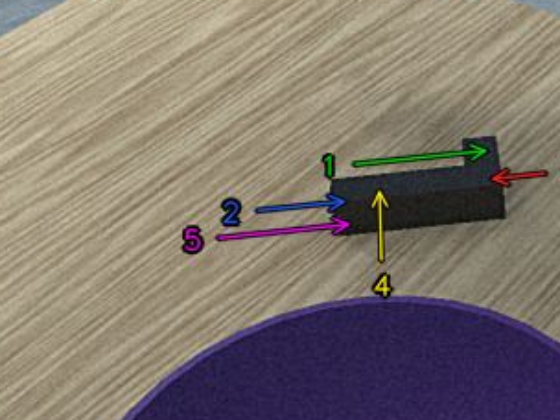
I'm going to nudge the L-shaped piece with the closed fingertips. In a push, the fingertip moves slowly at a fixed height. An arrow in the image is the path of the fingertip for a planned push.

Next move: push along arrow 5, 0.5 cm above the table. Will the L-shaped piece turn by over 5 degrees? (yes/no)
no
